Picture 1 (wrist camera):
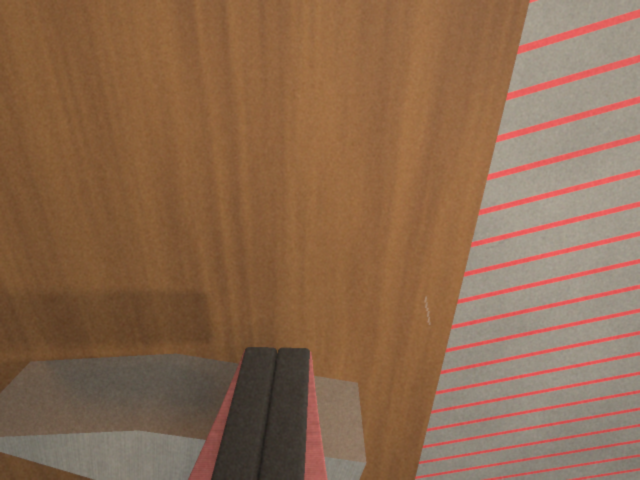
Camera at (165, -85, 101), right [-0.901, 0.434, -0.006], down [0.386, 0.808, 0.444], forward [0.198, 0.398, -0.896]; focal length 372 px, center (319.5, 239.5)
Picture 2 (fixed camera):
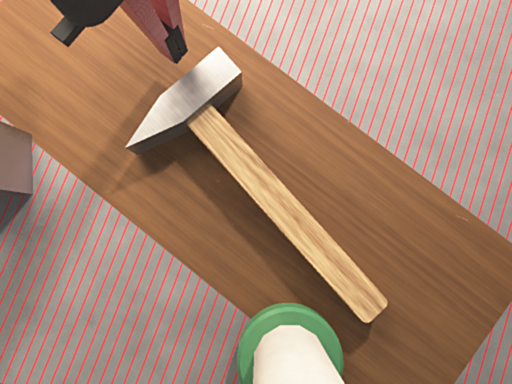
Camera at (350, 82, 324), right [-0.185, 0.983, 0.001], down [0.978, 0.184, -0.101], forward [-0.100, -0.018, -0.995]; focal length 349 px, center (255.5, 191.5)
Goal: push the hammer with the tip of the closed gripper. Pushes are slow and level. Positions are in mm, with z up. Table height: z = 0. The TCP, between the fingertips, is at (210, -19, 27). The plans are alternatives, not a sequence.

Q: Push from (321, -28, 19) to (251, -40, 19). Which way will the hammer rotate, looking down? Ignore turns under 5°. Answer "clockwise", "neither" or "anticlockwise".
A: clockwise

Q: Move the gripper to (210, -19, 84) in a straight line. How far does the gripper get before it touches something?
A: All the way

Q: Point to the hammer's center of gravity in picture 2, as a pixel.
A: (202, 112)

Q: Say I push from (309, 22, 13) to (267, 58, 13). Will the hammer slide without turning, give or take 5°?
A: No.

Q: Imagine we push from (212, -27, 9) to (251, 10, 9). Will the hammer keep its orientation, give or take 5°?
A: Yes
